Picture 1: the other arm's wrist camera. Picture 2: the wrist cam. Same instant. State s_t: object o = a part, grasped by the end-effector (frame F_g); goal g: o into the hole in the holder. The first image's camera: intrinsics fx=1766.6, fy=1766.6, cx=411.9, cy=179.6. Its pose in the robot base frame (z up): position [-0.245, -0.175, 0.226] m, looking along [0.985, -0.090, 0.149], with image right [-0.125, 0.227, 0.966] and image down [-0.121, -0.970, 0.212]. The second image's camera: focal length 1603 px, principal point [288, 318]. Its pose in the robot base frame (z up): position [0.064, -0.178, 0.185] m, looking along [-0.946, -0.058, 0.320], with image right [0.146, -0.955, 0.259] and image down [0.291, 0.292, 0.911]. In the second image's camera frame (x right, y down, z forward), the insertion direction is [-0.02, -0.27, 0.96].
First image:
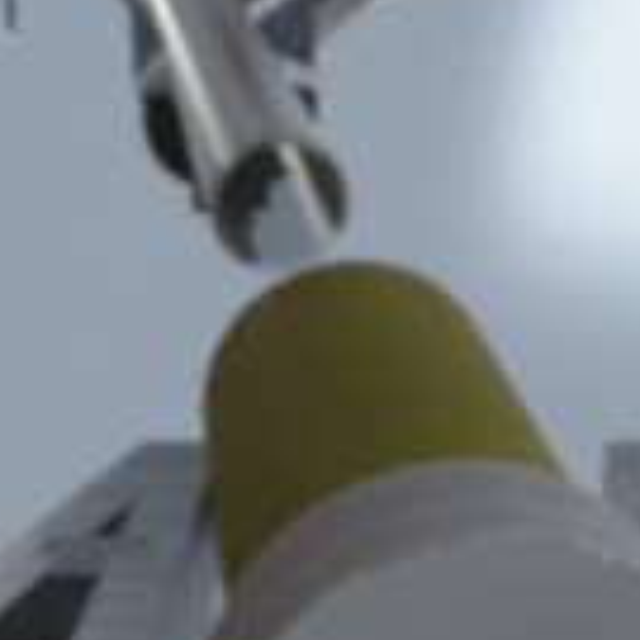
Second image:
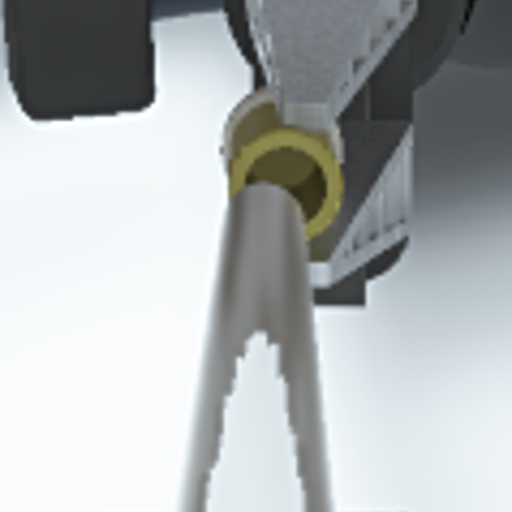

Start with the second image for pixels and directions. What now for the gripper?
Move the part 3.3 mm to the right and 1.2 mm toward the bottom of the picture. Then slide it straight in.
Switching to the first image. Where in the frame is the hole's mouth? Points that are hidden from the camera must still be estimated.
[349, 399]
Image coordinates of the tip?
[279, 204]
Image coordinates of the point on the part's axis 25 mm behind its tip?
[246, 125]
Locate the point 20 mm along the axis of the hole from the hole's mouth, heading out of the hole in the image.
[312, 289]
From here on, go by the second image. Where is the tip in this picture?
[262, 224]
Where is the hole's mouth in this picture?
[285, 188]
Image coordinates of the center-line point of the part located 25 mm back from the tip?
[261, 268]
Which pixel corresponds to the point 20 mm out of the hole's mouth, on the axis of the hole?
[288, 217]
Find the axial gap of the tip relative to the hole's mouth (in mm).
29.6
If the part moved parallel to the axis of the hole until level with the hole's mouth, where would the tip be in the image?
[261, 179]
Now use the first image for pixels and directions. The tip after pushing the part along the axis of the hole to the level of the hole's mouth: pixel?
[325, 343]
